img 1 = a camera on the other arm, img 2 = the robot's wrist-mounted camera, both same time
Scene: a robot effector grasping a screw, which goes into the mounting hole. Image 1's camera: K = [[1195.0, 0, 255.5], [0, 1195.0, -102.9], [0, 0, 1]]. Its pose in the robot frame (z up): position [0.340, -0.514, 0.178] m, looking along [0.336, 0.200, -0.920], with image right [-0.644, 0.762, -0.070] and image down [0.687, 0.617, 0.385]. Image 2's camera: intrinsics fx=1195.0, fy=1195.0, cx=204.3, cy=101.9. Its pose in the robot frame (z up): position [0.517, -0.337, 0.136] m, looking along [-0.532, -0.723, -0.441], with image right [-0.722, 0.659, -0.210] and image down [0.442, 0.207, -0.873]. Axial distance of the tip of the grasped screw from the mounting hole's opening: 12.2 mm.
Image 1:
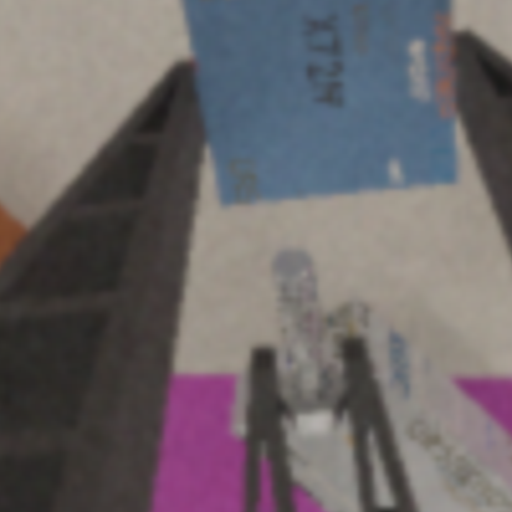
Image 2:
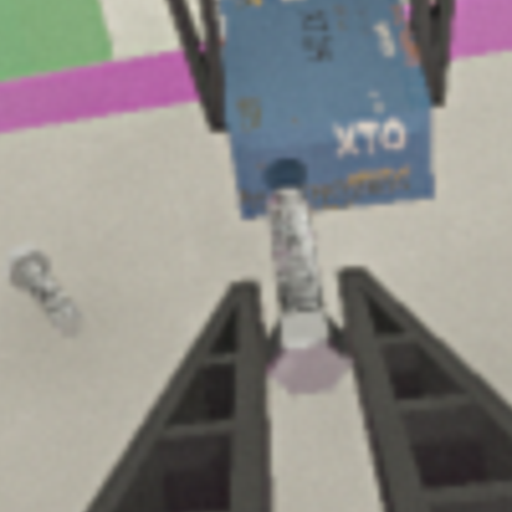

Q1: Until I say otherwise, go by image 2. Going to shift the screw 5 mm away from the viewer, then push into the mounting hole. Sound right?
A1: Not yet. Tilt the screw's rear end 2° away from the viewer, pivoting on its tip. Then make that move, and slide it straight in.
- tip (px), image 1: (292, 262)
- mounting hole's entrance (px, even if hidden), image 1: (280, 168)
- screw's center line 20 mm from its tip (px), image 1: (308, 359)
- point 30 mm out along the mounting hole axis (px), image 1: (301, 313)
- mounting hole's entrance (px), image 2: (285, 175)
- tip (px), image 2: (288, 203)
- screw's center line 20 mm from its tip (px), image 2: (301, 305)
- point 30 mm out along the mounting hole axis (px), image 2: (301, 326)
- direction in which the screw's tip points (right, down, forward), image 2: [-0.03, -0.57, 0.82]
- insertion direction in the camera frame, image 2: [-0.01, -0.61, 0.79]
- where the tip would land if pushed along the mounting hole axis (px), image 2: (282, 147)
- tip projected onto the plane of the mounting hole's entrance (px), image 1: (282, 199)
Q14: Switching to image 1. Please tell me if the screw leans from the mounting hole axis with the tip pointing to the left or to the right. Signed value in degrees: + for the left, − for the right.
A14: 1
